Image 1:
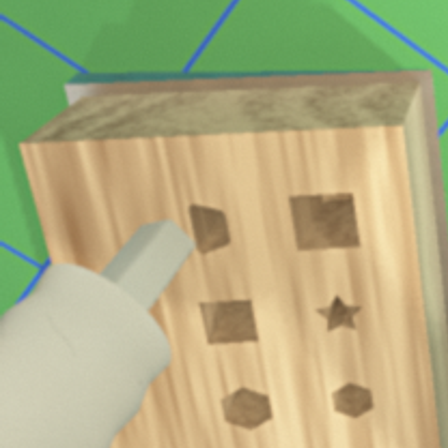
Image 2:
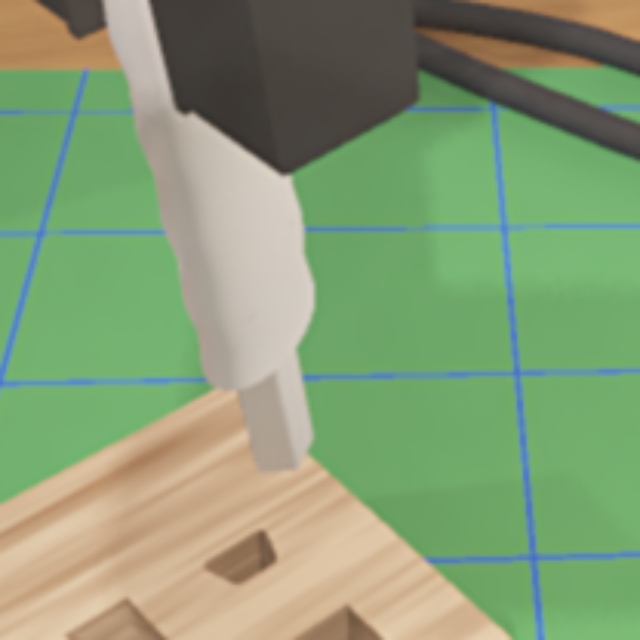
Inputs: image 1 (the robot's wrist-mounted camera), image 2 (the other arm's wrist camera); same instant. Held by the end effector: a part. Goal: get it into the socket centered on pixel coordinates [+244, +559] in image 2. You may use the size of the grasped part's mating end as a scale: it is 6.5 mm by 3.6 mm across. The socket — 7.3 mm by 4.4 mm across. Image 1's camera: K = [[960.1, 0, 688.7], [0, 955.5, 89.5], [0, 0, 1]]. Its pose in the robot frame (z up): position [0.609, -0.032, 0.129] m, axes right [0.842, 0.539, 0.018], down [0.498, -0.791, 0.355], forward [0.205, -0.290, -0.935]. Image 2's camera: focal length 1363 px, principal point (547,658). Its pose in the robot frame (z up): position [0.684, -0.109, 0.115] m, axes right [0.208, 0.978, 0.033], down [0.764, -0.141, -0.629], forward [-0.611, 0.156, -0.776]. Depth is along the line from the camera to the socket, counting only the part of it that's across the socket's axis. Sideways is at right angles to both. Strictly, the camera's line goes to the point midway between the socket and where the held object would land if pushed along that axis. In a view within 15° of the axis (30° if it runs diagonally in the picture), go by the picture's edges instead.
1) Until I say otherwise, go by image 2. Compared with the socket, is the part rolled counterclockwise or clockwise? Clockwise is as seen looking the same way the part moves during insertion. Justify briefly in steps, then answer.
Across its tip, its midline runs from (268,446) to (306,454)
Matched to the socket, that would run from (275,439) to (300,461)
So it's rolled about 32° counterclockwise
=> Counterclockwise
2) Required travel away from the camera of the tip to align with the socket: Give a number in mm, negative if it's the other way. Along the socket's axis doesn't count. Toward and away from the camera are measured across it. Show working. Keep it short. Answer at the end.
Image 2: tip at (287,450), socket at (244,559)
Image 1: tip at (172,238), socket at (210,228)
Let g be the gap along the axis, d the offset away from image 2's camera, and s the offset to the right in image 2
s ≈ 4.8 mm
In image 2 it looks 9.3 mm out along the axis: 0.63 g + 0.78 d - 0.02 s = 9.3
In image 1 it looks -2.8 mm across the axis (right is positive): -1.0 d - 0.09 s = -2.8
Solving: g = 12.0 mm, d = 2.4 mm
=> -2.4
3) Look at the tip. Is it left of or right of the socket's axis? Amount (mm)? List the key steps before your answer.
Tip at (287,450), socket at (244,559)
Gap along the axis ≈ 12.1 mm
Pushed straight in, it lands at (293,536)
Its miss has a component of 51.1 px right
Scale that way ≈ 10.58 px/mm
Offset = 51.1 / 10.58 = 4.8 mm
=> 4.8 mm right
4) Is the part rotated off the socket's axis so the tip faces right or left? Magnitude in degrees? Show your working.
Tip at (287,450)
30 mm back along its center line: (221,159)
If it were straight, that would be at (266,161)
The difference has a component of 43.8 px left
At about 14.19 px/mm, that's 43.8 / 14.19 = 3.1 mm
Its rear end leans asin(3.1 / 30) = 6° that way, so its tip points right
=> 6° right
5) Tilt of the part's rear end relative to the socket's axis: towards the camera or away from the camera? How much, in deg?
1° away
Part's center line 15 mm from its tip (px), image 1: (107,321)
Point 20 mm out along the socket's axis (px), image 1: (147,317)
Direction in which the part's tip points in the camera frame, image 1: [-0.05, -0.42, 0.90]
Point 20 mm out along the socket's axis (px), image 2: (226,409)
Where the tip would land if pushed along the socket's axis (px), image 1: (208,191)
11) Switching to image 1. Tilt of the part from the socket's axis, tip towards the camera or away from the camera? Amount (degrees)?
6° towards
